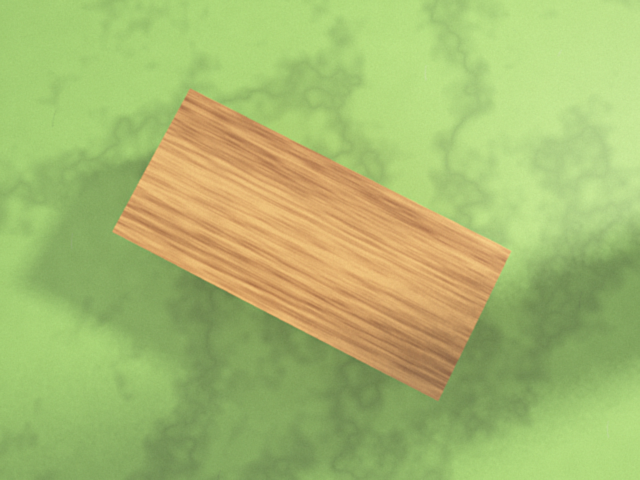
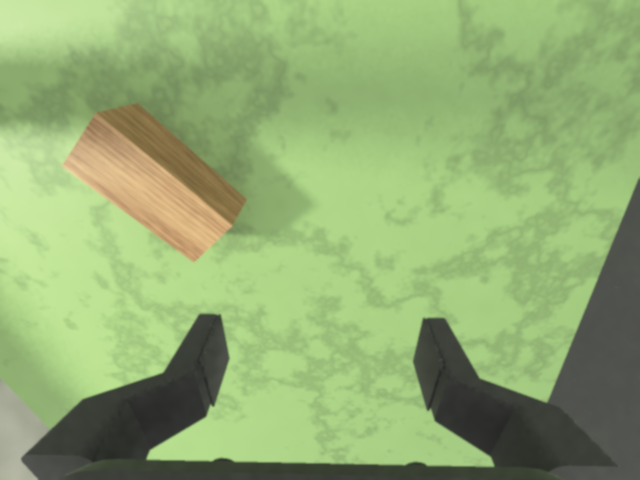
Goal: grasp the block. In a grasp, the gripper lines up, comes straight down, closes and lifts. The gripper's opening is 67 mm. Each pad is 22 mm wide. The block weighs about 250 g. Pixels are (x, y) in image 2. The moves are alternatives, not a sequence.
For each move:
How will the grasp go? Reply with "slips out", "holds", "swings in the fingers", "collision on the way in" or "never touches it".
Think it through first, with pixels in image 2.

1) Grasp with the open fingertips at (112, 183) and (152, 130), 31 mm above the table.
Way in: clear.
The fingers overlap it by 28 mm from their tips.
Width at the pads: 56 mm
Once gripped, the pads press on it head-on.
Weight: about 250 g
Center of mass: (166, 184), 35 mm horizontally from the middle of where it's gripped
The pads can hold that.
Answer: holds

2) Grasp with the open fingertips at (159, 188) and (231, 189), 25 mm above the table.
Way in: a finger hits the block at (145, 214).
Answer: collision on the way in
